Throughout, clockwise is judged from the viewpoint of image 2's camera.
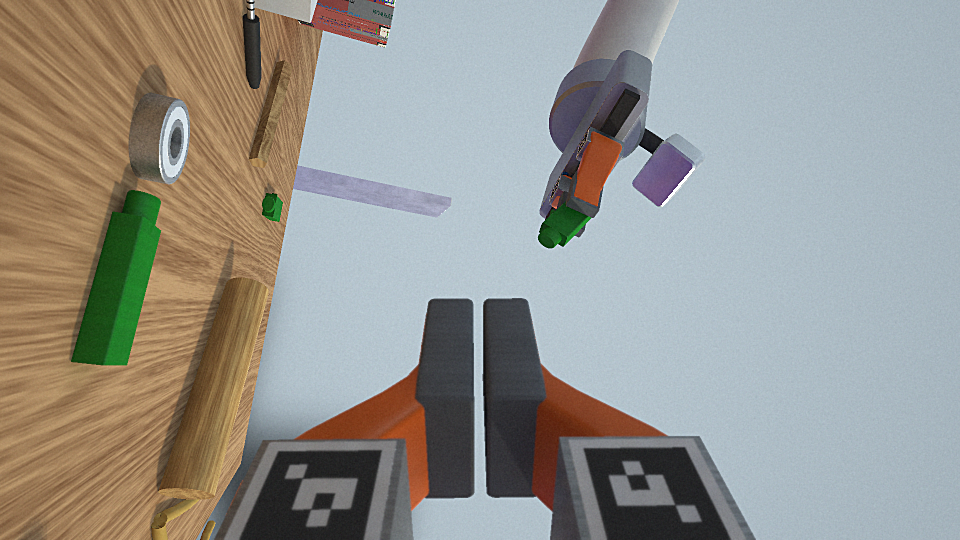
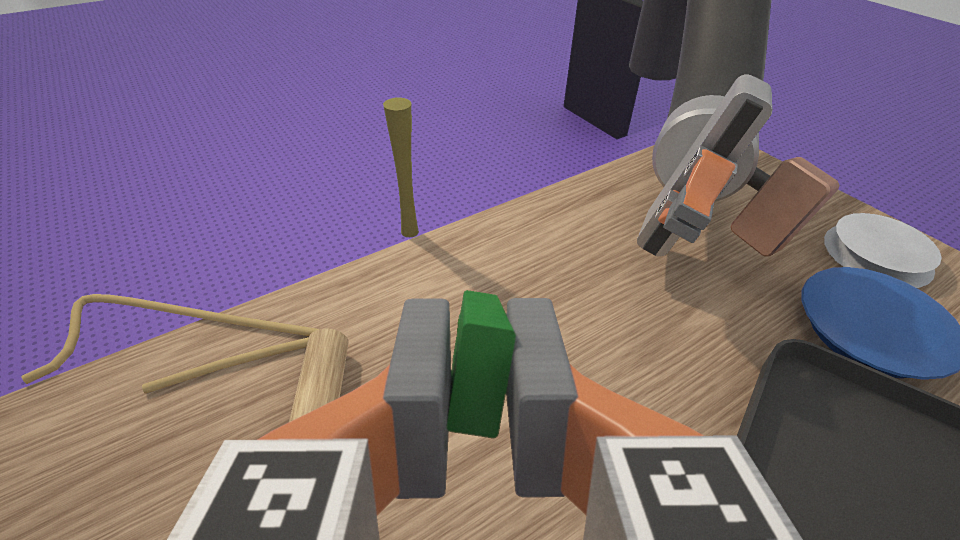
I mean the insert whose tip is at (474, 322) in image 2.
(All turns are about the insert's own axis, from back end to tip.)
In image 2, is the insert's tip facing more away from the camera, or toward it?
away
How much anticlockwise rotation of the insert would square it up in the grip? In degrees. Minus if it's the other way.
10
